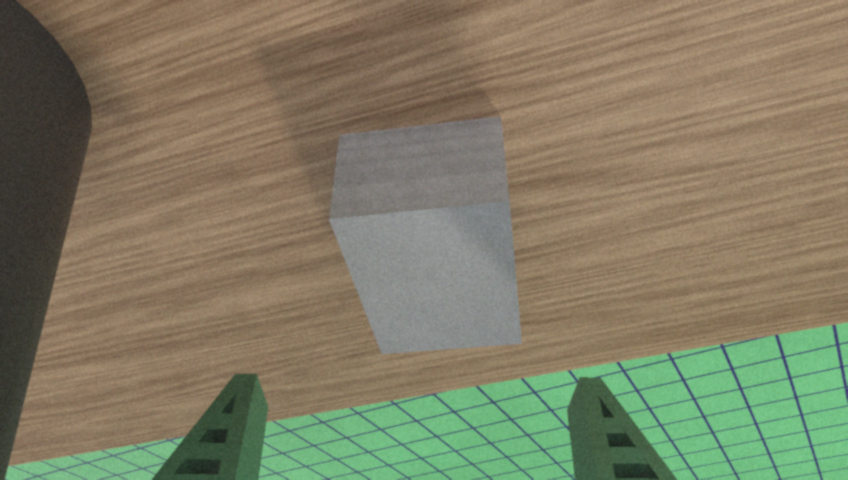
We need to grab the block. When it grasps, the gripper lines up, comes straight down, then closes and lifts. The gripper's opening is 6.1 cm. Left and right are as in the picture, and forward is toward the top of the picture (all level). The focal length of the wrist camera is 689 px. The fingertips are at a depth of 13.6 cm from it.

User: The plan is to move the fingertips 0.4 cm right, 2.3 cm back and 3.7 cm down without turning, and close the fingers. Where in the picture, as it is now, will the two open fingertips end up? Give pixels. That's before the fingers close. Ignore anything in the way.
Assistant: (318, 303) and (555, 305)

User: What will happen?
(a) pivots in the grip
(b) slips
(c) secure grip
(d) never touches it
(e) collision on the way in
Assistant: b
